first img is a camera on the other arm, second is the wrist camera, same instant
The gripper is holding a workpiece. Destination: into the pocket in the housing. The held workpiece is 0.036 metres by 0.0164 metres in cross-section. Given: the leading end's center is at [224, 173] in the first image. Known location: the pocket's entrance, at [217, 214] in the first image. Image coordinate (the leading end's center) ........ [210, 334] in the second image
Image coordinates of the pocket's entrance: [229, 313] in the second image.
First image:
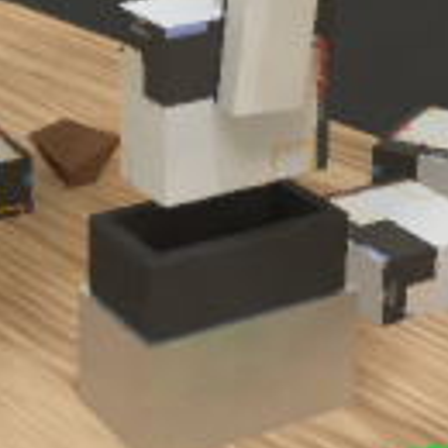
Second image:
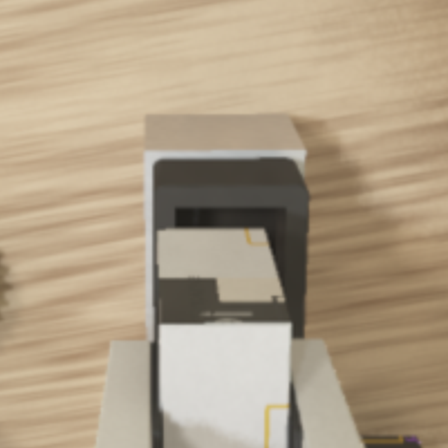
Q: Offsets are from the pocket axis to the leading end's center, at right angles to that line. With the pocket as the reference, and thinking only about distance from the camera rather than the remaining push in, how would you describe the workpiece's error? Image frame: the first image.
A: Closer to the camera than the target
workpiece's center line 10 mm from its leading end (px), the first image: [225, 124]
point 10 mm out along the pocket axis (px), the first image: [218, 167]
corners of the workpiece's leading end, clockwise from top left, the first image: [121, 177], [278, 141], [327, 169], [165, 208]
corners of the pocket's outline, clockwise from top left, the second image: [174, 207], [287, 206], [280, 412], [175, 413]
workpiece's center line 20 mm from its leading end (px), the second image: [217, 396]
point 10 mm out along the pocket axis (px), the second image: [233, 339]
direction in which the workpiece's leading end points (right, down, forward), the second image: [0.01, -0.29, 0.96]
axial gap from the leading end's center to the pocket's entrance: 10.3 mm
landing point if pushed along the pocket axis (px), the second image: [206, 307]
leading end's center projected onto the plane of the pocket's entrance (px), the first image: [223, 222]
